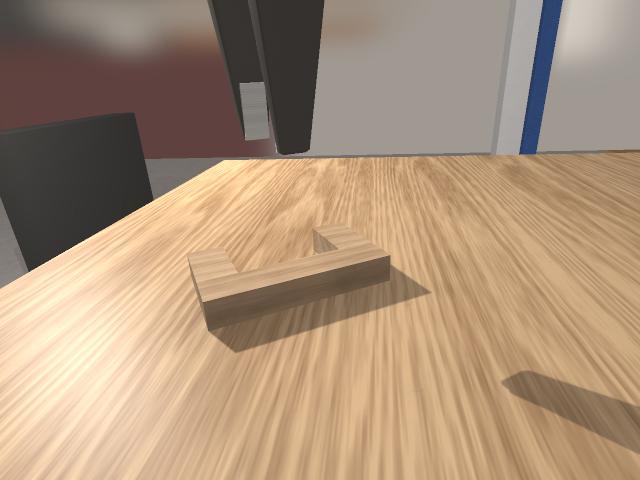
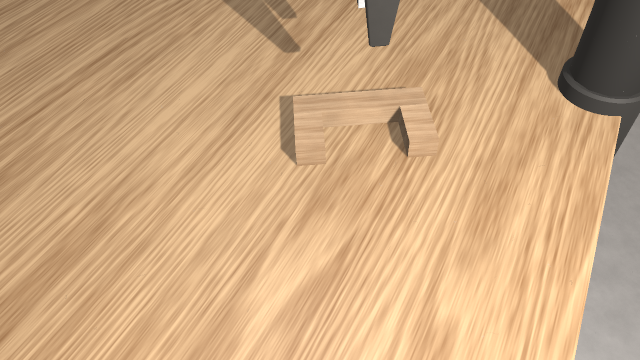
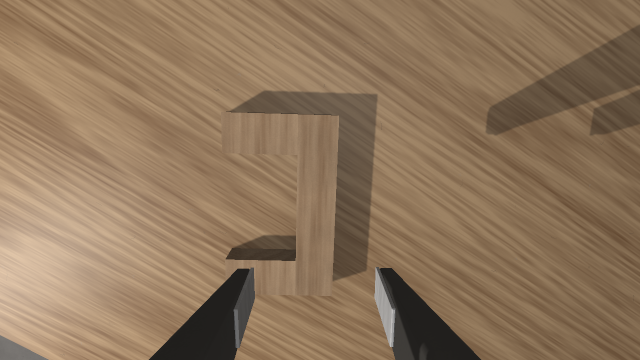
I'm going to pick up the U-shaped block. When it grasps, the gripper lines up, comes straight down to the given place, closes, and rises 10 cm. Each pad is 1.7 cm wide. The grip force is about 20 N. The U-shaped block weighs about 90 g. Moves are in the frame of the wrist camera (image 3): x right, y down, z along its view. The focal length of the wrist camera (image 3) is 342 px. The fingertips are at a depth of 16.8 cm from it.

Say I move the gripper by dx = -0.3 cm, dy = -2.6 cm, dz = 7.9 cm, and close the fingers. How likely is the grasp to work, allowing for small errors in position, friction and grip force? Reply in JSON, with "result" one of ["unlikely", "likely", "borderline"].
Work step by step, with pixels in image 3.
Open fingertips: (271, 213) and (353, 213)
Their height above the table: 2.6 cm
Way in: clear.
Between the pads: nothing. They close 0.5 cm short of it.
Answer: {"result": "unlikely"}

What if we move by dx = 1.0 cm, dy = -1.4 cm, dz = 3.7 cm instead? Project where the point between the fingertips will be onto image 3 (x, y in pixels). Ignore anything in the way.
(331, 240)
